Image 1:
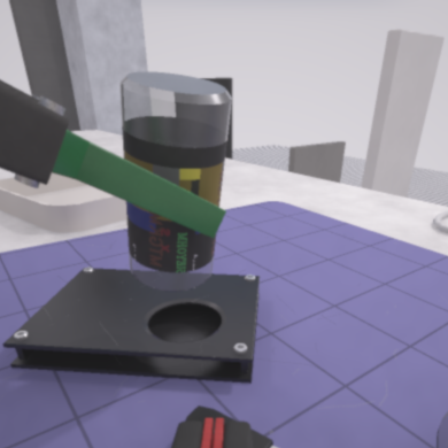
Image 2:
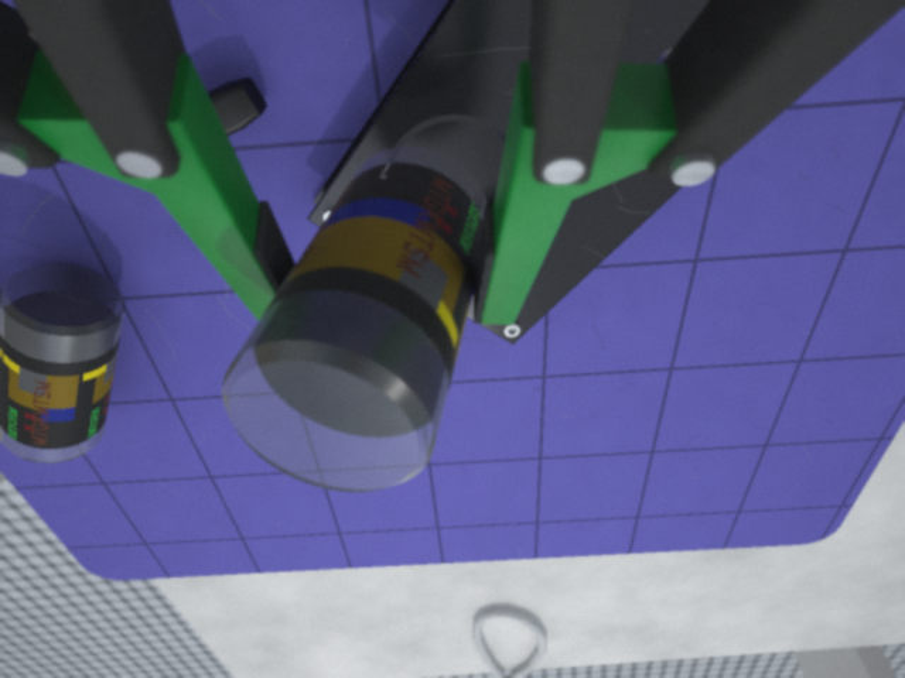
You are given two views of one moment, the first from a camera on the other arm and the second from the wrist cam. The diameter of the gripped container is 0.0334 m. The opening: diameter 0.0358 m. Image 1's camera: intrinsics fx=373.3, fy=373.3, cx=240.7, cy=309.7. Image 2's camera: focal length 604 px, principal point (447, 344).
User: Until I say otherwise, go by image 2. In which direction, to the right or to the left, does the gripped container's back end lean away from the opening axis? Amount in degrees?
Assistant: Left, 11°
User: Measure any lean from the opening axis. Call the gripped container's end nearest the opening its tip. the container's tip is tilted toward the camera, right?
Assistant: yes
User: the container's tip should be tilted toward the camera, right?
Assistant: no
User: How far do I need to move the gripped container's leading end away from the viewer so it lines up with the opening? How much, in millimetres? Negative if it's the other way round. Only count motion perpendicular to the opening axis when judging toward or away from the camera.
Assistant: +8.2
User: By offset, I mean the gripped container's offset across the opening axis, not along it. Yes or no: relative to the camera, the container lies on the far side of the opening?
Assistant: No
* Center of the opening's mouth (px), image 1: (185, 318)
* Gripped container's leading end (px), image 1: (171, 270)
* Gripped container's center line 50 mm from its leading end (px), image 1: (175, 144)
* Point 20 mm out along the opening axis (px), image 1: (182, 281)
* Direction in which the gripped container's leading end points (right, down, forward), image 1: [-0.14, 0.76, 0.63]
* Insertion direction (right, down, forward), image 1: [-0.01, 0.86, 0.51]
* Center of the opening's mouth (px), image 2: (454, 186)
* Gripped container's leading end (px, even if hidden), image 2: (419, 212)
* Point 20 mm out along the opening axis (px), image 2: (456, 220)
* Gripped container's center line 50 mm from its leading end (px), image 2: (357, 354)
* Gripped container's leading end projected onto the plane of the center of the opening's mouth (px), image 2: (421, 158)
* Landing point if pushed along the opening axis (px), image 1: (177, 332)
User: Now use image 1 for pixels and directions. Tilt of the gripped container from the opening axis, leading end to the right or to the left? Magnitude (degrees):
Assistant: Left, 6°
